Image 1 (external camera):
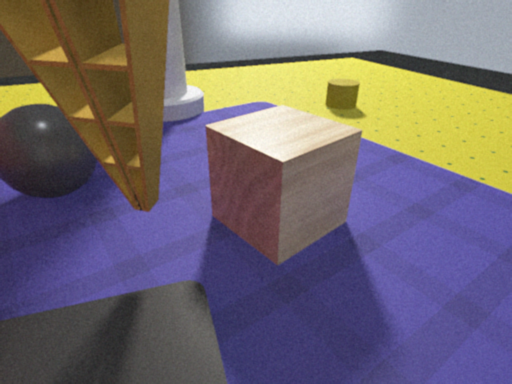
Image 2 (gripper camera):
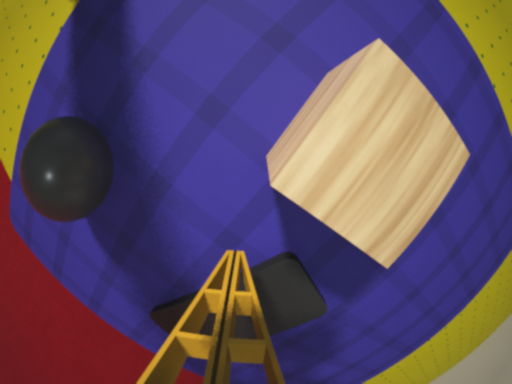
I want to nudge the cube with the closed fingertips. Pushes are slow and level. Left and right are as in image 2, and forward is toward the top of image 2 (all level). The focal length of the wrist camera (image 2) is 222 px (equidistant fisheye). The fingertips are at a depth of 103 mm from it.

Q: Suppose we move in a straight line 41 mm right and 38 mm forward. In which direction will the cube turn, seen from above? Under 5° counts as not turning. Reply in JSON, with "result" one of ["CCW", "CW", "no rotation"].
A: {"result": "no rotation"}

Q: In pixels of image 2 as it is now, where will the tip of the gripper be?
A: (329, 180)

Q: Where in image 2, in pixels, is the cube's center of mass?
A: (359, 152)

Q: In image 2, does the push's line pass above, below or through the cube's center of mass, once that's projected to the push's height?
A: Through it

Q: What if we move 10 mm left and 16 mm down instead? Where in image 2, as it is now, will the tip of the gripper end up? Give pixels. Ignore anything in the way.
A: (220, 240)

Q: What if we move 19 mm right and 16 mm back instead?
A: (274, 282)

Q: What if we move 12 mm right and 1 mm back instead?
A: (260, 259)

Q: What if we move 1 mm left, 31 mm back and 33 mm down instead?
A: (241, 267)
